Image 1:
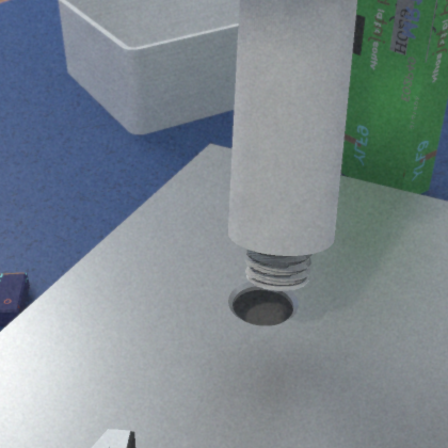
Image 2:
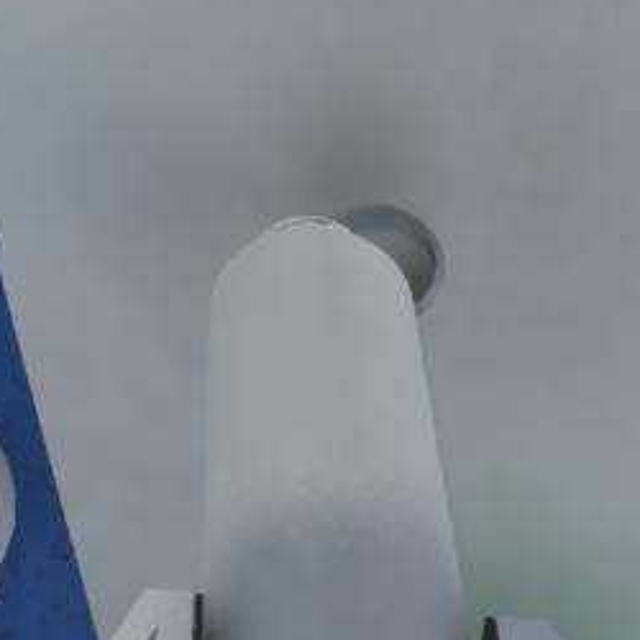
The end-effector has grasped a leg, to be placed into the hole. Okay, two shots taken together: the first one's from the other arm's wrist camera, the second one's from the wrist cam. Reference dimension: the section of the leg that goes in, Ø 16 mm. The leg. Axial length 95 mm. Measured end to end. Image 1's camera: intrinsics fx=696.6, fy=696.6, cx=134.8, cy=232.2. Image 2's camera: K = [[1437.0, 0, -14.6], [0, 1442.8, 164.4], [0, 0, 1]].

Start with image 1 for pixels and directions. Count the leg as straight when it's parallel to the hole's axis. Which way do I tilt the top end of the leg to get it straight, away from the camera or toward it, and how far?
Toward the camera, 14 degrees
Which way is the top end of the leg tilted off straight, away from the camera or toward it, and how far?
Away from the camera, 14 degrees
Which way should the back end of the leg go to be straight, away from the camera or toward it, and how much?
Toward the camera, 14 degrees.
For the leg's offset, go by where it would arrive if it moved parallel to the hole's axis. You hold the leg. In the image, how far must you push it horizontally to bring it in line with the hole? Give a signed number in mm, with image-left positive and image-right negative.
+3 mm
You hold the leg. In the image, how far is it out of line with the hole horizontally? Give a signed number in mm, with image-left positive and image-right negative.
-3 mm
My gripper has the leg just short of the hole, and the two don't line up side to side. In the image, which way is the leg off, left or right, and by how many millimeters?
Right, 3 mm
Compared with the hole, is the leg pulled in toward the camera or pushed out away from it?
Pulled in
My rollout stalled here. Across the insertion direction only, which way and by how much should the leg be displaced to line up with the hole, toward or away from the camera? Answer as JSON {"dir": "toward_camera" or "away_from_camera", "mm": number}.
{"dir": "away_from_camera", "mm": 10}
